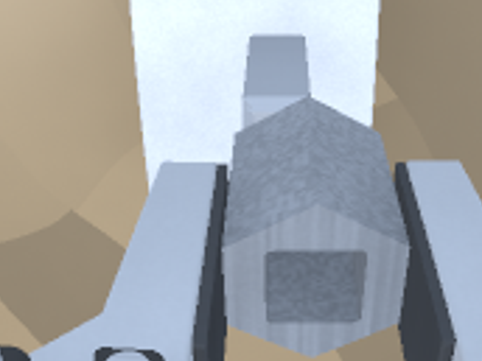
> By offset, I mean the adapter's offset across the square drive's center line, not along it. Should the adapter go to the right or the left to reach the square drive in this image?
The left
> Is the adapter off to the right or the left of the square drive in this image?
The right
